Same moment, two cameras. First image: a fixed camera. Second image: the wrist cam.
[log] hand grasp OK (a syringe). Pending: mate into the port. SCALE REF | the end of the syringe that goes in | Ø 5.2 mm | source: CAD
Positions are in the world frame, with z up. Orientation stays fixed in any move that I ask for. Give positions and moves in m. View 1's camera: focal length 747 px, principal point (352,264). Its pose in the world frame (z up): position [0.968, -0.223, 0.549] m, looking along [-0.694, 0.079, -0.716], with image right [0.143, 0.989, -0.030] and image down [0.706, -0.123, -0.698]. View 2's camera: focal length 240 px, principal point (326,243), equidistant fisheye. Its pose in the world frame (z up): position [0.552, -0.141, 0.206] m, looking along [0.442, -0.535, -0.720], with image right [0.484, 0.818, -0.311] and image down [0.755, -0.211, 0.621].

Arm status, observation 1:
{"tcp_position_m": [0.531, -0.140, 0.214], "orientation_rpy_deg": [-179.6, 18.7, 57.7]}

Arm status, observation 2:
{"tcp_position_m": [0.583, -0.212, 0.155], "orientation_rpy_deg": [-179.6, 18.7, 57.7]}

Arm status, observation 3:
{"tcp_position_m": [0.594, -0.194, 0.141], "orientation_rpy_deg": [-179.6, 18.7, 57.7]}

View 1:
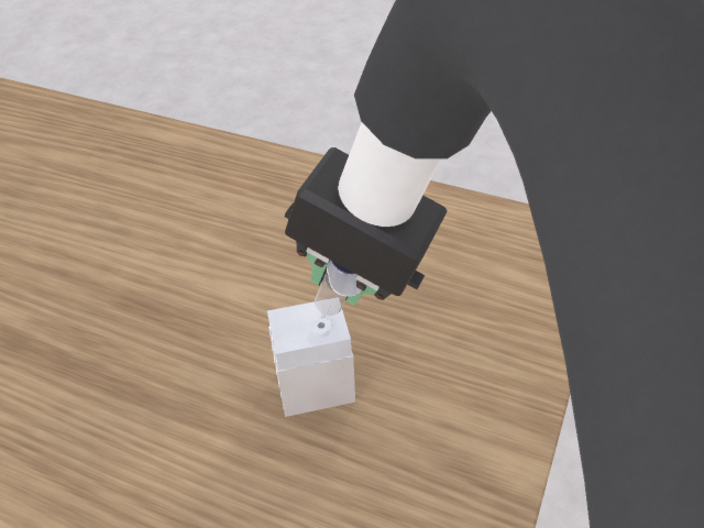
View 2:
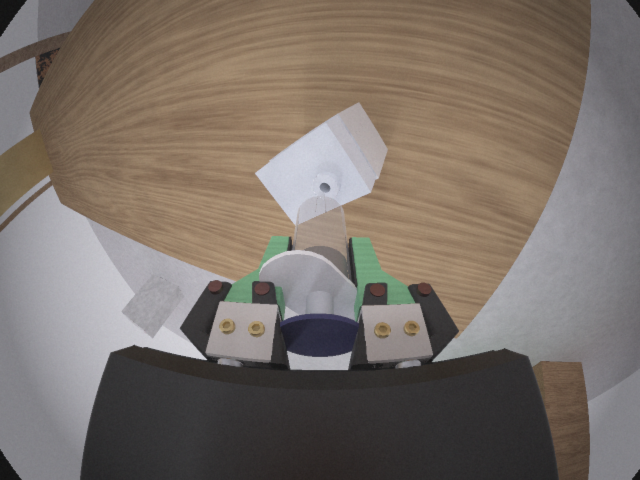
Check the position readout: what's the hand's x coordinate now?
0.594 m
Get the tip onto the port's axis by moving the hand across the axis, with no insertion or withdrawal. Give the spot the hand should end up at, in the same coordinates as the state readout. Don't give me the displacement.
[0.594, -0.196, 0.141]
